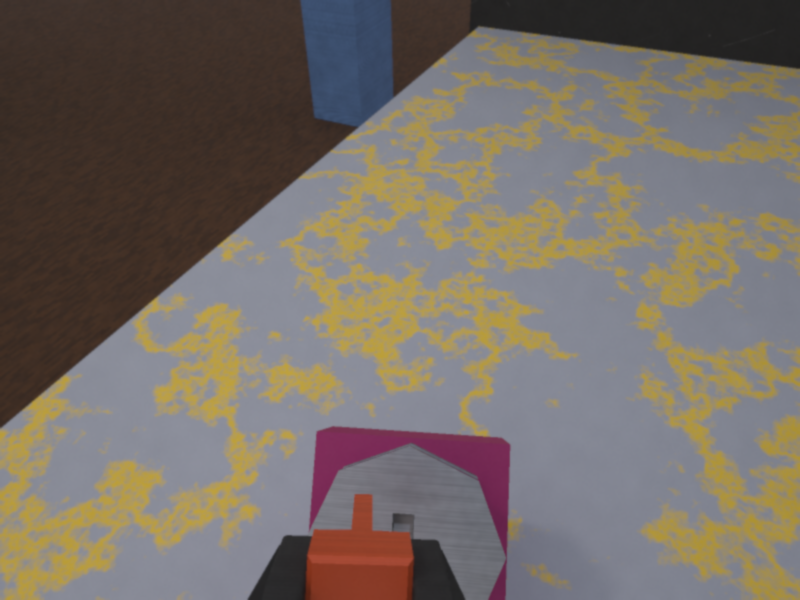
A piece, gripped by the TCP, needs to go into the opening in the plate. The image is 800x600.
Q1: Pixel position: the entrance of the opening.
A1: [402, 541]

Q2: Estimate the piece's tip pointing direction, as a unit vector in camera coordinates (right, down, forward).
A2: [-0.04, 0.00, 1.00]

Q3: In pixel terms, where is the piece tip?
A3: [362, 520]

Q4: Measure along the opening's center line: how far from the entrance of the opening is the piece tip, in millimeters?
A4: Can't tell exactly when looking along the axis: roughly 15 to 35 mm. A side view would help.

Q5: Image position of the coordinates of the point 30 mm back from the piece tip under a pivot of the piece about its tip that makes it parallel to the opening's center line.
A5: [342, 550]

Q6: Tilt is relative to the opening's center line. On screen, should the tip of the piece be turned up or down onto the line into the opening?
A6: down

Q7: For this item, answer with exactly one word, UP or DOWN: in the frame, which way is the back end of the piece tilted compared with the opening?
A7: DOWN

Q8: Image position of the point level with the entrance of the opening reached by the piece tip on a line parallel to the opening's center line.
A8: [374, 501]

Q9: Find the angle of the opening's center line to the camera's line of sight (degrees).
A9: 14°

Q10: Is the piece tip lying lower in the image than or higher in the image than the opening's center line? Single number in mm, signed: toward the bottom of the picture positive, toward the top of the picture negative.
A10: -11

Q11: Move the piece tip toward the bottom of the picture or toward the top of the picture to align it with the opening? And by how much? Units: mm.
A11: down, 11 mm

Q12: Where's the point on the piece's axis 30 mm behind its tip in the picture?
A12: [359, 573]

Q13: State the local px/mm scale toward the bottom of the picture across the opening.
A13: 3.6

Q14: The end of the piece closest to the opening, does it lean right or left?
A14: It leans left.

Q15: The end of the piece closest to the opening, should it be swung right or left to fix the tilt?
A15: It should be swung right.
